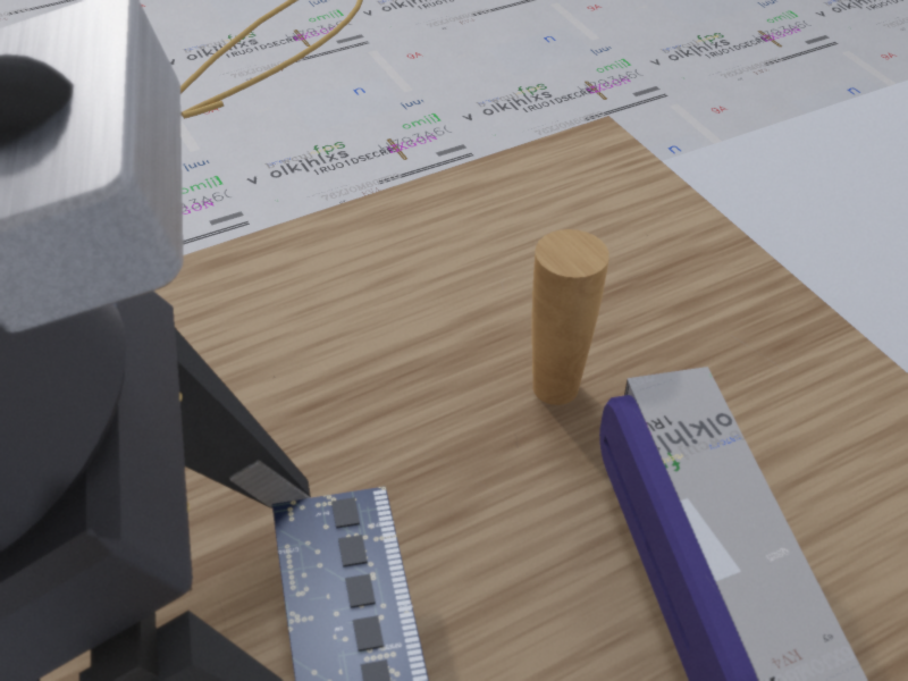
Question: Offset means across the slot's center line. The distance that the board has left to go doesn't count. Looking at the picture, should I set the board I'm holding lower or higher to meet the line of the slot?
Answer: higher

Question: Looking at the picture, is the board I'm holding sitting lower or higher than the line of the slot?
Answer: lower

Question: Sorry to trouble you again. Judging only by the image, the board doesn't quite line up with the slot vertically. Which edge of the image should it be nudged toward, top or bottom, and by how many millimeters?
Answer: Top, 4.5 mm
